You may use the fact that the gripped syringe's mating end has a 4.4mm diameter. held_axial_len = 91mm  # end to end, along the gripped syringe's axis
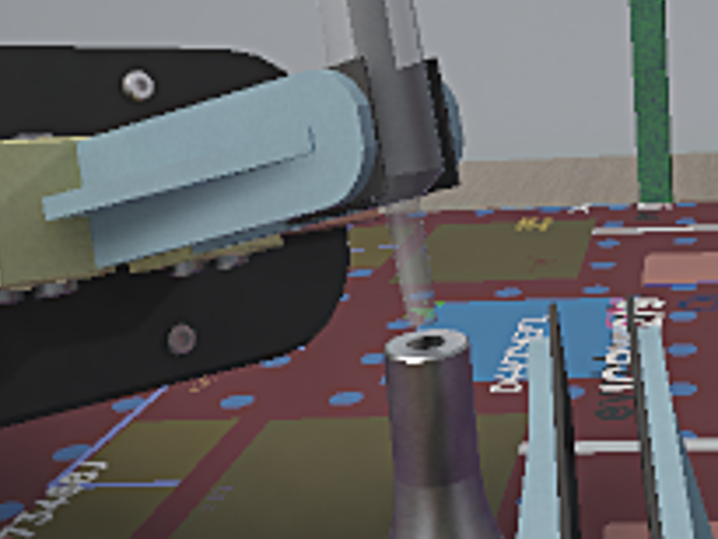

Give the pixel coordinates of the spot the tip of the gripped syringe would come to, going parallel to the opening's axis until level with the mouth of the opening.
(424, 334)
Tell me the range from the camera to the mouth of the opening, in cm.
14.4 cm
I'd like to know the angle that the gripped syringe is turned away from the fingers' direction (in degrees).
90.0
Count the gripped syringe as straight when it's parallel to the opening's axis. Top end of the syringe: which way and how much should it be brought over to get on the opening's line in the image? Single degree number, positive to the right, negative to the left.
5.2°
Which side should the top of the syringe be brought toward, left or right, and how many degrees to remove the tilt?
Right, 5.2°
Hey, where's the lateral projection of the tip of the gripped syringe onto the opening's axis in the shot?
(425, 332)
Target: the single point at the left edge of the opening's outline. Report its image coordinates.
(406, 345)
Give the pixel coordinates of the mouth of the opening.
(426, 342)
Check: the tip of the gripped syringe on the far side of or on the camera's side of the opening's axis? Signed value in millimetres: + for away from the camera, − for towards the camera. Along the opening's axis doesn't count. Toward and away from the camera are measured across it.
3.0
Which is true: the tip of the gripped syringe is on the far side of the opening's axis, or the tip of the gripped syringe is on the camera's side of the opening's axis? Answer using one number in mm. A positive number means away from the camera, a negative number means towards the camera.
3.0
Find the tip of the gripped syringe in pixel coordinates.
(423, 324)
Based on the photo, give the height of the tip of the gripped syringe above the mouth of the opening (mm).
1.3
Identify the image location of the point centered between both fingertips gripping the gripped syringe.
(412, 123)
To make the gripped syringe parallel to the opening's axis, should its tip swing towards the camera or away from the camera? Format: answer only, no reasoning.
Away
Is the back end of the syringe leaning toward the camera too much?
No
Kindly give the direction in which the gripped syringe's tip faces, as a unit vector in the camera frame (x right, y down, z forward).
[0.19, 0.98, -0.06]
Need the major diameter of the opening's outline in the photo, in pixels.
40
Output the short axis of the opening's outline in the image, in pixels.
13
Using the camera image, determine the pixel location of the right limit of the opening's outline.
(446, 340)
